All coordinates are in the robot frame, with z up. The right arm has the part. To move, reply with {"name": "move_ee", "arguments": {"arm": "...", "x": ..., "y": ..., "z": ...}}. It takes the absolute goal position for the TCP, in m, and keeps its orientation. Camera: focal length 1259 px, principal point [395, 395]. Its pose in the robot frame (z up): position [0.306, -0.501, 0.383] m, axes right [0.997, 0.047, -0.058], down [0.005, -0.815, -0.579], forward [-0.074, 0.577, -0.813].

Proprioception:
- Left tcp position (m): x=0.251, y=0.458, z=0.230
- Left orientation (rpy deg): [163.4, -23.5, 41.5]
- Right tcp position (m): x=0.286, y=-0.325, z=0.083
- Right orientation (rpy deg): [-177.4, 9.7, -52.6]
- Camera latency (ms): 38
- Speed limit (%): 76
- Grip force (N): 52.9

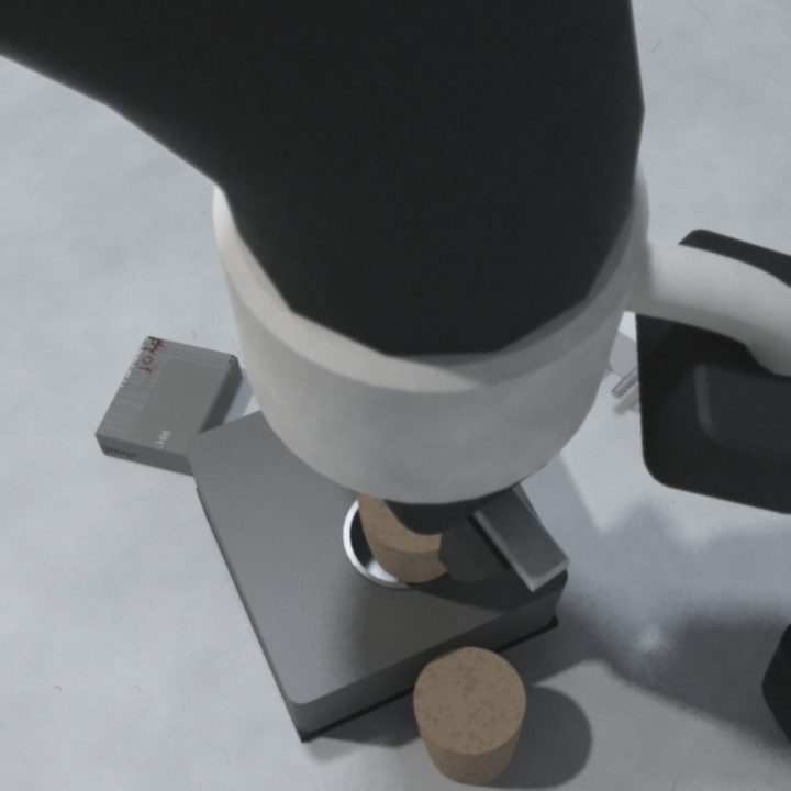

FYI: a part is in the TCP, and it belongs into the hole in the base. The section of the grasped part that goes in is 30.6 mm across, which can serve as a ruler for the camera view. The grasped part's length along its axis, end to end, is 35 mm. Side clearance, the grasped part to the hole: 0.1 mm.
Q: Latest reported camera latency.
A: 38 ms
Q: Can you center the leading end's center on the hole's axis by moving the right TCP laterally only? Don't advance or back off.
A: {"name": "move_ee", "arguments": {"arm": "right", "x": 0.282, "y": -0.321, "z": 0.084}}
